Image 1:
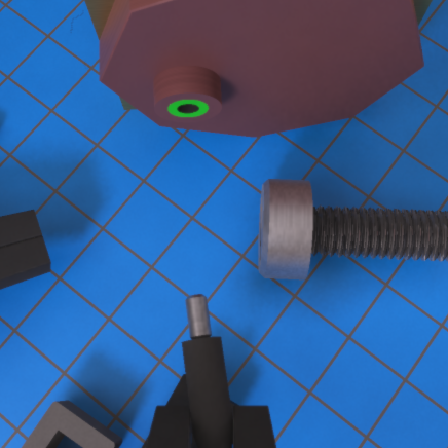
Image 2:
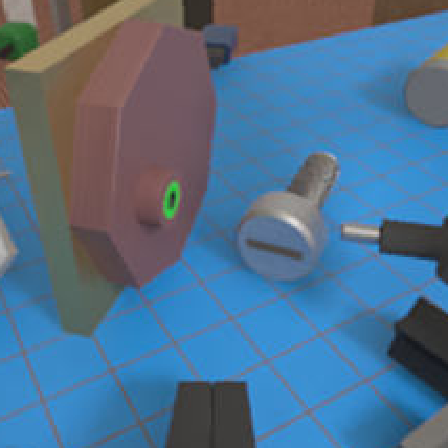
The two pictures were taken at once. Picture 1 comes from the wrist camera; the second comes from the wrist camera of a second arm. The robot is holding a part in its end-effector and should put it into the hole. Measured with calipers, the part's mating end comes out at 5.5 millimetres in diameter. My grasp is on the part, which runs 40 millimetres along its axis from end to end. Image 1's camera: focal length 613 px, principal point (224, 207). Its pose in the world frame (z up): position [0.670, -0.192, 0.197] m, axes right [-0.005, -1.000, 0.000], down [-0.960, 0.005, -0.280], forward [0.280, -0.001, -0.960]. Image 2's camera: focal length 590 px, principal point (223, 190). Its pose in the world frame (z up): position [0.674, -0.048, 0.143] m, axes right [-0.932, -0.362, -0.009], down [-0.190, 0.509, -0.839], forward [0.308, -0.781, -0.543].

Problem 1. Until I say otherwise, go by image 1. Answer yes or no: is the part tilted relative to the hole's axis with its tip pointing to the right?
No
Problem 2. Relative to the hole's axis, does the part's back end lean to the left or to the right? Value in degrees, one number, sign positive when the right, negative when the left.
5
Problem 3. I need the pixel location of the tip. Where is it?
(195, 295)
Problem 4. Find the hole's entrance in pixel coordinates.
(188, 108)
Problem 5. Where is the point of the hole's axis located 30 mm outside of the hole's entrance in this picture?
(192, 213)
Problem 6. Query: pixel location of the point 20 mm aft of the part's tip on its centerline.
(206, 377)
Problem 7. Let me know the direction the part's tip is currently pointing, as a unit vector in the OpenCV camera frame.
[-0.15, -0.95, 0.28]
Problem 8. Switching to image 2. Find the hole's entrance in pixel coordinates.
(171, 199)
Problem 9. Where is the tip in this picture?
(340, 230)
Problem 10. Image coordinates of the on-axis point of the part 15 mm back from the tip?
(395, 237)
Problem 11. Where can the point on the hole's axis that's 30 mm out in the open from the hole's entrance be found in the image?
(266, 217)
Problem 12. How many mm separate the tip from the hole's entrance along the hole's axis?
51.6 mm
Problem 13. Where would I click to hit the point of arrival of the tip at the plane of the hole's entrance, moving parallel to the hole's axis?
(171, 199)
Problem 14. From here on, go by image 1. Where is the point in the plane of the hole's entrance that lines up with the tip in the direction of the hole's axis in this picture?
(188, 108)
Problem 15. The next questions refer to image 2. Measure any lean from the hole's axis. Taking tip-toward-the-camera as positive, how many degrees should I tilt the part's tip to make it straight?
-4 degrees
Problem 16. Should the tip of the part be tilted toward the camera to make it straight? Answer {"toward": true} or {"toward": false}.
{"toward": false}
